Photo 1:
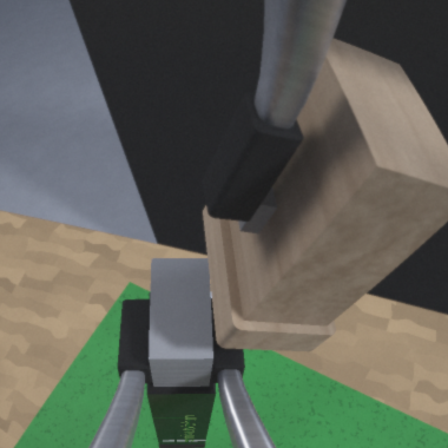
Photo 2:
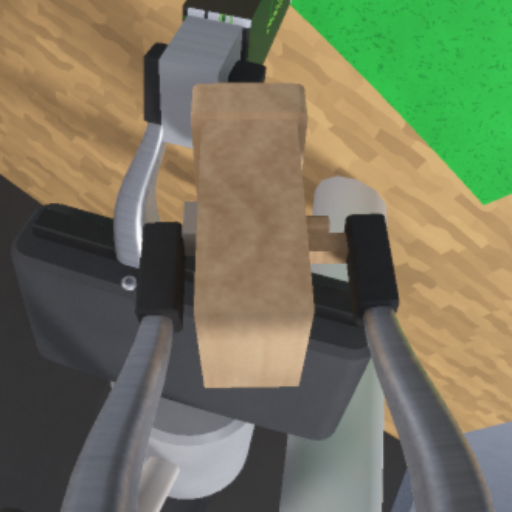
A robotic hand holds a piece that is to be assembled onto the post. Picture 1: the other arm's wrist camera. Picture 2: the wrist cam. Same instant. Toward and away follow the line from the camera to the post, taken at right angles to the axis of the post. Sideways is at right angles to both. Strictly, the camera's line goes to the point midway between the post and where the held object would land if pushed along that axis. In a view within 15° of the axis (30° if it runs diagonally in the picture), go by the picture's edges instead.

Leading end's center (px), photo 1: (257, 276)
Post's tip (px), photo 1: (180, 305)
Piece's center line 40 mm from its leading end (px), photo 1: (358, 147)
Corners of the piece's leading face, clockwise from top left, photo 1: (201, 207), (287, 221), (315, 352), (216, 348)
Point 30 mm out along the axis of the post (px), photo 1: (179, 223)
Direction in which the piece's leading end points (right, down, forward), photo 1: [-0.28, 0.48, 0.83]
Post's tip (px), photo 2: (188, 109)
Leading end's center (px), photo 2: (247, 142)
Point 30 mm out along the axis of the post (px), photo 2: (139, 205)
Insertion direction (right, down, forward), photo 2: [0.25, -0.75, 0.61]
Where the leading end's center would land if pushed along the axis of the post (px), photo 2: (257, 118)
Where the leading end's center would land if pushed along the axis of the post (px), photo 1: (252, 295)

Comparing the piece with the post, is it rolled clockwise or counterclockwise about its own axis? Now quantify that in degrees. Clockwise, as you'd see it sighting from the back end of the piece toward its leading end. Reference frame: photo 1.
Counterclockwise, 3.1°

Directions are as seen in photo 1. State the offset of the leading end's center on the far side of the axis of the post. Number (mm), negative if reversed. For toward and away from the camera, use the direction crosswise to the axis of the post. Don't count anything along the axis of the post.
5.0

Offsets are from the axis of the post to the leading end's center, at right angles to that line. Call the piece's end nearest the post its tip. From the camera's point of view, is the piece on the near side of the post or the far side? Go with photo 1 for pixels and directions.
The far side.

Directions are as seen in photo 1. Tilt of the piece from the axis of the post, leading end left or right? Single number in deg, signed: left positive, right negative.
16.4

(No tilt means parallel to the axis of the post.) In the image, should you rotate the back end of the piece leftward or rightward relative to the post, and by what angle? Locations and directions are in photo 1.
Leftward, 16.4°

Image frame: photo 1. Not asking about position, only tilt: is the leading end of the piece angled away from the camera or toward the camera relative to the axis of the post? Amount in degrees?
Toward, 2.7°

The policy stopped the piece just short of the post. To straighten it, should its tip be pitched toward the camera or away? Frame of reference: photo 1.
Its tip should be pitched away from the camera.

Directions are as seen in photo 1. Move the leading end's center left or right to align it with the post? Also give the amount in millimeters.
Left, 15.9 mm

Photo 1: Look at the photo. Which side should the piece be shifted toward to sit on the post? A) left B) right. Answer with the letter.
A

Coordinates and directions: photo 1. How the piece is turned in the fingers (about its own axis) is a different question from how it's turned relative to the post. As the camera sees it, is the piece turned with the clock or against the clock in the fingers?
with

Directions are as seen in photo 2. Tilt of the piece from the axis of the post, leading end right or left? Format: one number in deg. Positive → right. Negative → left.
-16.0

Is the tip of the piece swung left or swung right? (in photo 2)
It's swung left.
